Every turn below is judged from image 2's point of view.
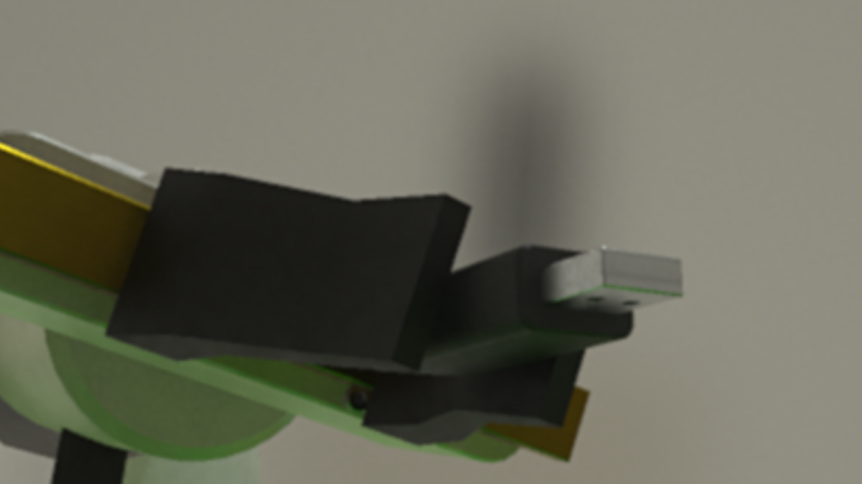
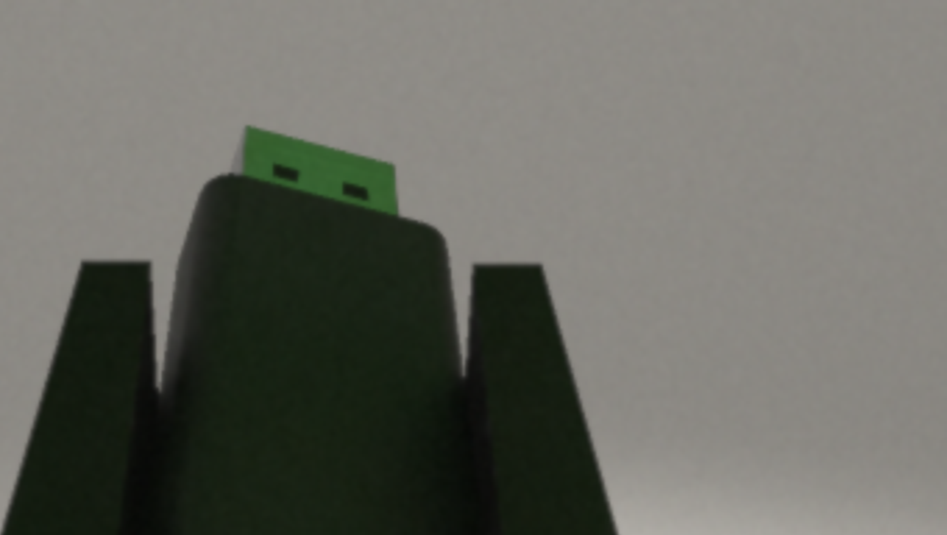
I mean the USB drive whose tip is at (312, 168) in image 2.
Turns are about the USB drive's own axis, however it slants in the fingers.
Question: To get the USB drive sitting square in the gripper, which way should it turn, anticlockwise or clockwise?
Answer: anticlockwise

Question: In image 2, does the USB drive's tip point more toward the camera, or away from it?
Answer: away

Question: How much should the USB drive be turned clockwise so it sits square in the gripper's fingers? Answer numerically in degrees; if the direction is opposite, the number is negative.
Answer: -16
